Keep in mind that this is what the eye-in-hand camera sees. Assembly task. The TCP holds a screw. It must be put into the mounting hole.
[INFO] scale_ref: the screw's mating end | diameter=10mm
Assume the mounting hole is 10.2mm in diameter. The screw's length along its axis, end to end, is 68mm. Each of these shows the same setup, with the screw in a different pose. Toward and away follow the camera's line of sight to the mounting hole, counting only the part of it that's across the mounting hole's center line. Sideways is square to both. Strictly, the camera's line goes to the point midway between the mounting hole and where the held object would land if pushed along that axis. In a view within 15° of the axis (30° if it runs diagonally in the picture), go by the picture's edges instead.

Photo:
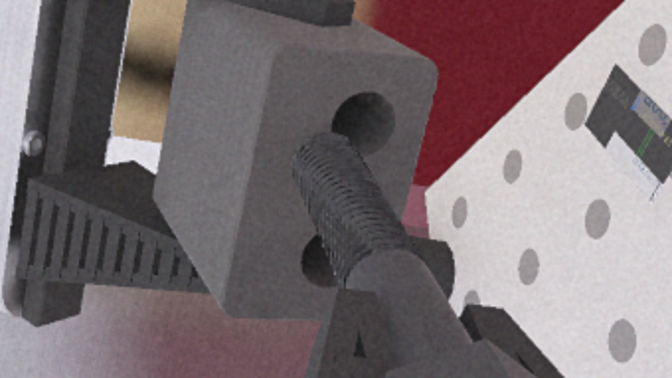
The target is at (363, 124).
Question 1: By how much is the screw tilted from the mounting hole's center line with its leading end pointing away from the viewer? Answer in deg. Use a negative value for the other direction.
7
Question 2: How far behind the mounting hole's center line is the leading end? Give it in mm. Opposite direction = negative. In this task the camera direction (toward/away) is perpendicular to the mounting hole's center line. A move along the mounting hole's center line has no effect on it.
-3
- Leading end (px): (324, 162)
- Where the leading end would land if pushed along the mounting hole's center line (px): (314, 153)
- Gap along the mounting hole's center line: 4 mm

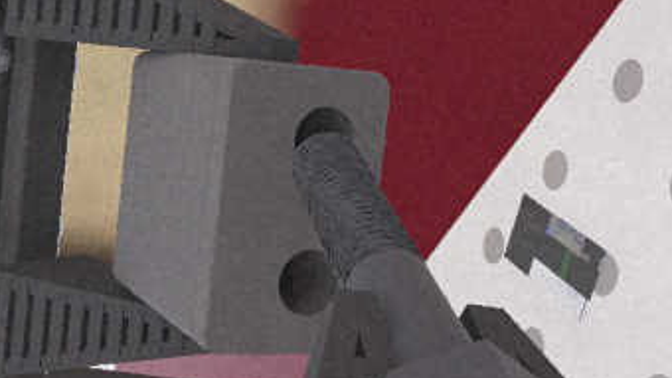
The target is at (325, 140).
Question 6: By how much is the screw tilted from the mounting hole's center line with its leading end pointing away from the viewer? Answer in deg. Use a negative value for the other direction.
13
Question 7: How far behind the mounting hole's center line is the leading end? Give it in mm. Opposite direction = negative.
-2
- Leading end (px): (324, 162)
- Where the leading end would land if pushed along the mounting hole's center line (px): (305, 157)
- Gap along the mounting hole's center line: 6 mm

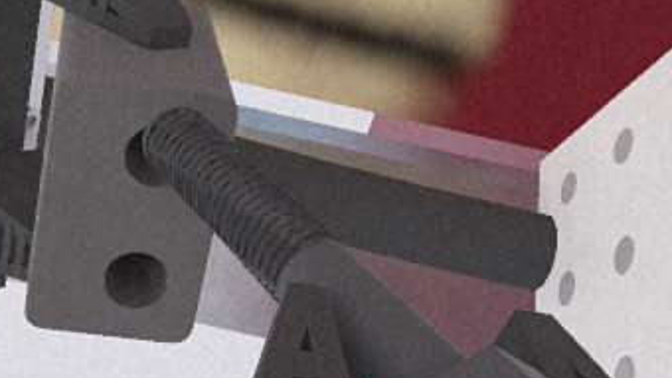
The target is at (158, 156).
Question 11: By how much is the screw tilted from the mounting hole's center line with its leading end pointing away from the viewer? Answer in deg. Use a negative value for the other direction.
-8
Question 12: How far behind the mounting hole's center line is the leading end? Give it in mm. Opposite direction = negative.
-7
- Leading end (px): (172, 135)
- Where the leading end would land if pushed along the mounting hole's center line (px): (169, 112)
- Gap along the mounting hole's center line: 8 mm
